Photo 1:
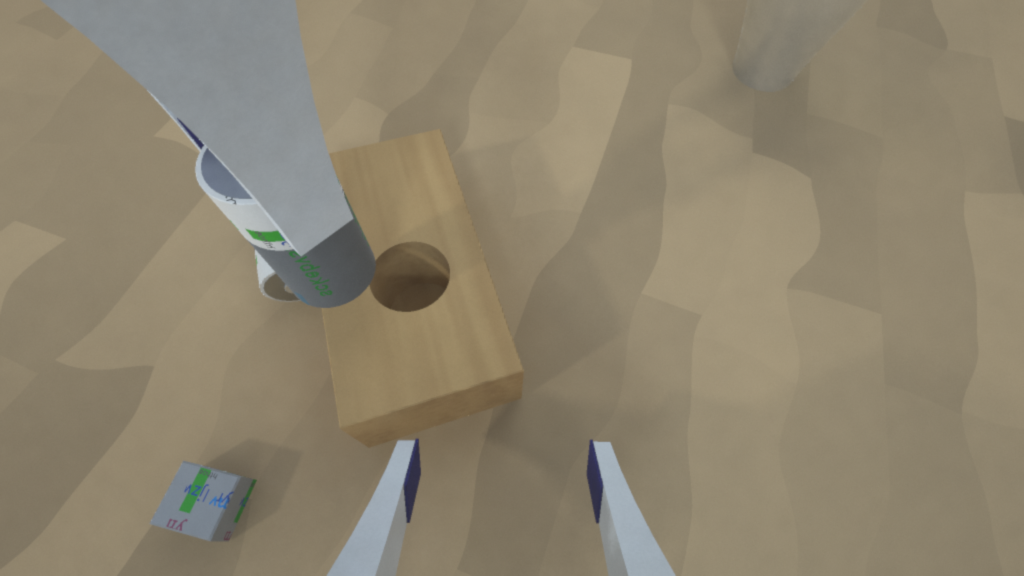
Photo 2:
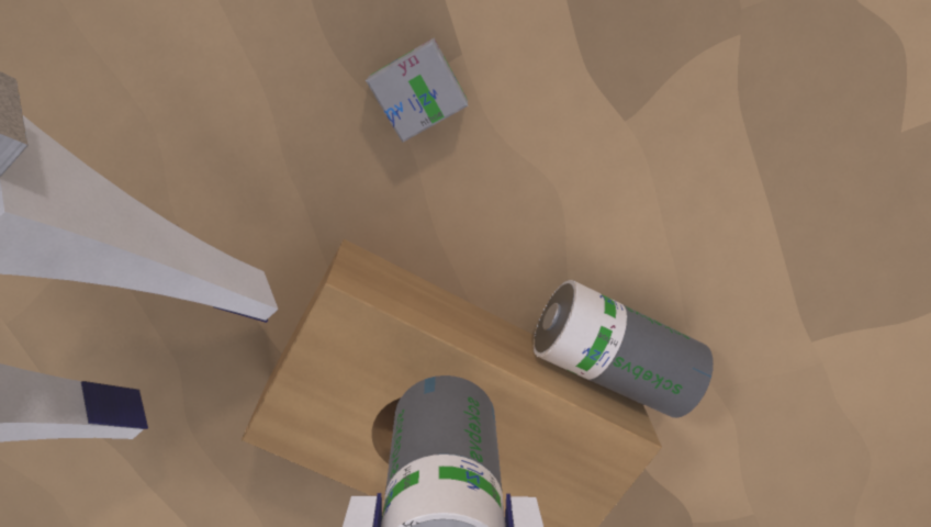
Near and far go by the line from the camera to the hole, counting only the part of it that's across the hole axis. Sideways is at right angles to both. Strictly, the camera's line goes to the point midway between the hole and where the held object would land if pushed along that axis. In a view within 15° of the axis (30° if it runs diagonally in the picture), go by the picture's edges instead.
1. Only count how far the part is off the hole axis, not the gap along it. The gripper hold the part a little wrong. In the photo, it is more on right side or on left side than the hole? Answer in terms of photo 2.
Right side

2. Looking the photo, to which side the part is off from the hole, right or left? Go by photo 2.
Right

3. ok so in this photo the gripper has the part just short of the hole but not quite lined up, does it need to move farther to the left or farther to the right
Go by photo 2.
farther to the left

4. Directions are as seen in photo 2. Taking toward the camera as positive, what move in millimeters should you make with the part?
-20 mm

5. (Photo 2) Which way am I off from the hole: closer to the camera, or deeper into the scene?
Closer to the camera.

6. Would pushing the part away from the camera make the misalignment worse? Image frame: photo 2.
No
